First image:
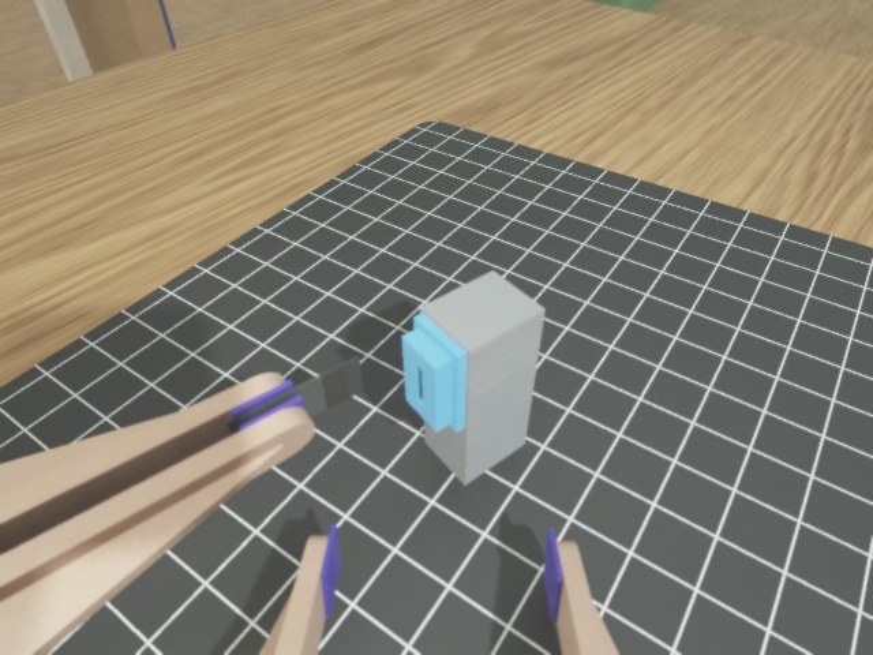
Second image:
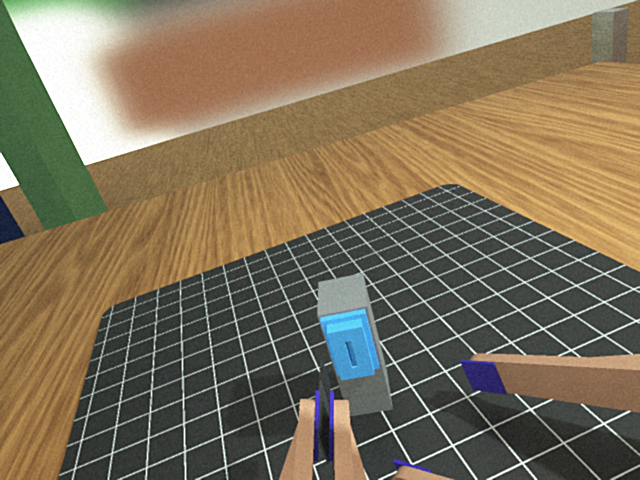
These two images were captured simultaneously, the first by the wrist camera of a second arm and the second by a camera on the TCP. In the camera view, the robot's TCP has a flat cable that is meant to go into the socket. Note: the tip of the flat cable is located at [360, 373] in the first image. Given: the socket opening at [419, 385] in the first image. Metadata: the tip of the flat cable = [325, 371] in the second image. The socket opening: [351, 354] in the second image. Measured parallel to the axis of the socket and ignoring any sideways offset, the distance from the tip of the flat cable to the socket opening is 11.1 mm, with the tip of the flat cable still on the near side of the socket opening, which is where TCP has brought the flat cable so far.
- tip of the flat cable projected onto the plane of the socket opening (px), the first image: [398, 353]
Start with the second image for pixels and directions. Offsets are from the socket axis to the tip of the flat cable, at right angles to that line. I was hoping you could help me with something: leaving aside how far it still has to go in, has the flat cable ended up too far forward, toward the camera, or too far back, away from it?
forward
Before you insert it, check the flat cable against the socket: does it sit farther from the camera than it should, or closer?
Closer
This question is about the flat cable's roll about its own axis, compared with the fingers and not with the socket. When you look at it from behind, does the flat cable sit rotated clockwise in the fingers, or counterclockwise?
counterclockwise
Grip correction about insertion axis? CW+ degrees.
+15°
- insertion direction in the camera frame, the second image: [0.02, -0.46, 0.89]
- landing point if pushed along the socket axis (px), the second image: [325, 350]
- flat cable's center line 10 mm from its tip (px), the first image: [323, 392]
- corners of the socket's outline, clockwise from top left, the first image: [416, 366], [421, 370], [422, 404], [418, 399]
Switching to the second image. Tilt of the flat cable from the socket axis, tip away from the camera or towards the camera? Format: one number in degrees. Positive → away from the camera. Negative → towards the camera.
1
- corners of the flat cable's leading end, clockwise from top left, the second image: [319, 359], [322, 359], [330, 383], [327, 384]
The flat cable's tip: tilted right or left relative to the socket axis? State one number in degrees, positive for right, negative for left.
1
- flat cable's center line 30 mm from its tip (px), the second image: [323, 443]
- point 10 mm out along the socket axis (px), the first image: [385, 405]
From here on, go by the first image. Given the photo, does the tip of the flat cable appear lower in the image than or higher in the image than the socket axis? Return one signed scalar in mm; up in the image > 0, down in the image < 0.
9.6
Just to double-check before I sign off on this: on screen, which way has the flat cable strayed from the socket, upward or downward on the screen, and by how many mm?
Upward, 9.6 mm
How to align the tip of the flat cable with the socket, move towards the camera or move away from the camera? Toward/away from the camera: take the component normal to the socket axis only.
towards
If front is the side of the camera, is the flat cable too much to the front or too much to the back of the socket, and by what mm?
Too much to the back, 2.3 mm.
